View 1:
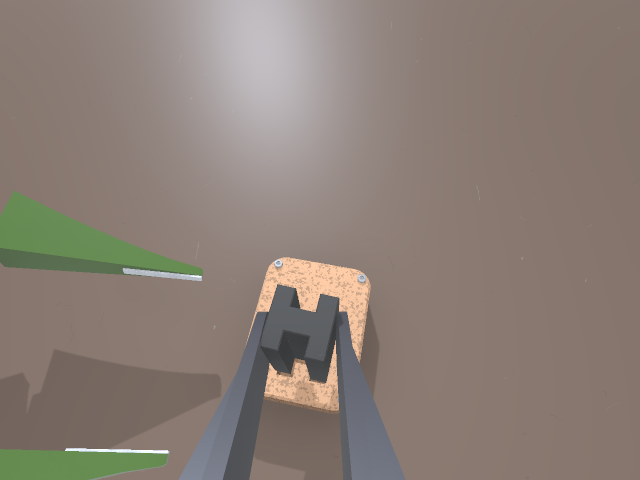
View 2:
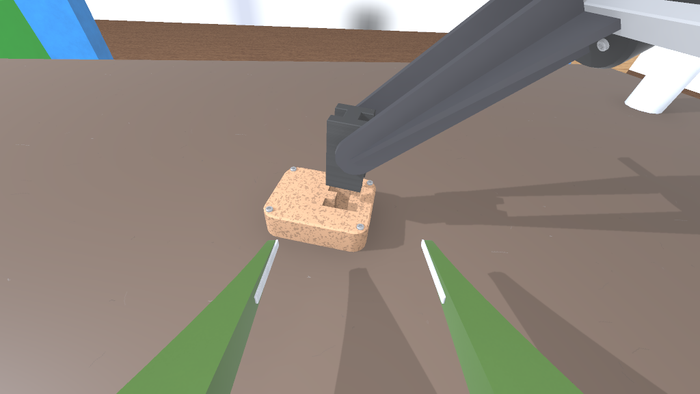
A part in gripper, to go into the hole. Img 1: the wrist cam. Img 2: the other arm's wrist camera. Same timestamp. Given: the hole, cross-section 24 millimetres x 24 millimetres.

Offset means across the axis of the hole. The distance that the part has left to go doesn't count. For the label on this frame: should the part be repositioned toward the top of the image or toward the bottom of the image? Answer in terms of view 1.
Top
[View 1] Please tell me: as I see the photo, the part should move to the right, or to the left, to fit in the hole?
To the left
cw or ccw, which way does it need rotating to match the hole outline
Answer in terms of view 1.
ccw
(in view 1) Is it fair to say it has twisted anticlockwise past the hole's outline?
No
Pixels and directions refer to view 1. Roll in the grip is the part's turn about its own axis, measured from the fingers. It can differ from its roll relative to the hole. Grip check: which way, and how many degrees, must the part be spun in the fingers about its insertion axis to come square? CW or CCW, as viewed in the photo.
CCW 14°
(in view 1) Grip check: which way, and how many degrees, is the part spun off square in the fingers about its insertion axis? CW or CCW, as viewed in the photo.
CW 14°
